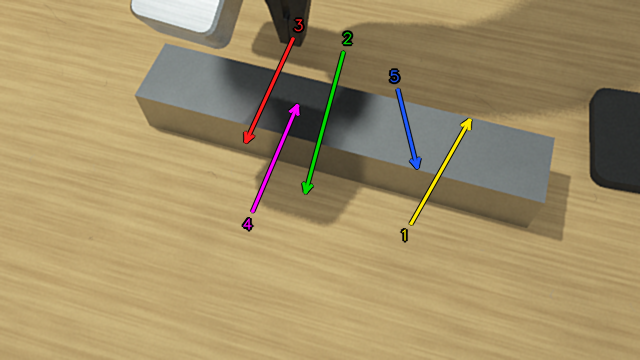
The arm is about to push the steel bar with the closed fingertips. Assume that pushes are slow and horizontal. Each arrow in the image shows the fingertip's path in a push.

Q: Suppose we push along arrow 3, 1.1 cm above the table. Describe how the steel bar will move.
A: It slides, and turns counterclockwise by about 20° (seen from above).
